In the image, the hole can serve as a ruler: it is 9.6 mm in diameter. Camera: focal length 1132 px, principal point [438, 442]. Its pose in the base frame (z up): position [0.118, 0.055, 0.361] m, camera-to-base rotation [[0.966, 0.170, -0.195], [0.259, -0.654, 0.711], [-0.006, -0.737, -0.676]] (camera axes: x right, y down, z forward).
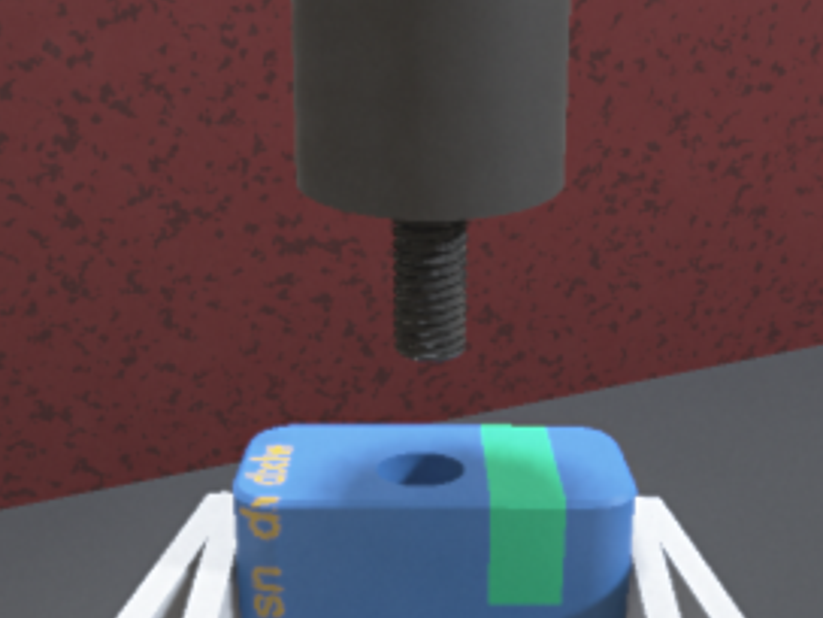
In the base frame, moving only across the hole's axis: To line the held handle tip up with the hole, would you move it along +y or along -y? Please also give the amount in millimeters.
-y, 6 mm
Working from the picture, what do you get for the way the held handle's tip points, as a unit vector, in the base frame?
[0.05, -0.22, -0.97]
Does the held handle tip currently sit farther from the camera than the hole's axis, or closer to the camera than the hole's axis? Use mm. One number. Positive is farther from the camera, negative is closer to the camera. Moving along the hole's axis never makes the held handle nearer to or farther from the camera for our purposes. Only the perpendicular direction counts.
6
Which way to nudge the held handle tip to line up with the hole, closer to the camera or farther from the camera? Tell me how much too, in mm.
closer, 6 mm
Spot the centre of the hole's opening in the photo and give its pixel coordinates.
[420, 469]
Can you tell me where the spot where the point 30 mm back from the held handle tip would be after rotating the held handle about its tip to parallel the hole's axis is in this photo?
[431, 56]
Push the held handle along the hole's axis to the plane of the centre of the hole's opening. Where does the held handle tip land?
[429, 447]
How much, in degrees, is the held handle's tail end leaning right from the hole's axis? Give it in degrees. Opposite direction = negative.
0
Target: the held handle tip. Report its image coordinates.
[429, 347]
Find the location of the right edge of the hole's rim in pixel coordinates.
[465, 469]
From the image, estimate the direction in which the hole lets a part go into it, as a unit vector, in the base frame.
[0.08, -0.35, -0.93]
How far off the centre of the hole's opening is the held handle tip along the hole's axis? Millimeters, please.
12 mm
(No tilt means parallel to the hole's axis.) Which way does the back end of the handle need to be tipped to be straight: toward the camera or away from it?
The back end needs to be tipped away from the camera.
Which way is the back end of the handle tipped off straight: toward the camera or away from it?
The back end is tipped toward the camera.
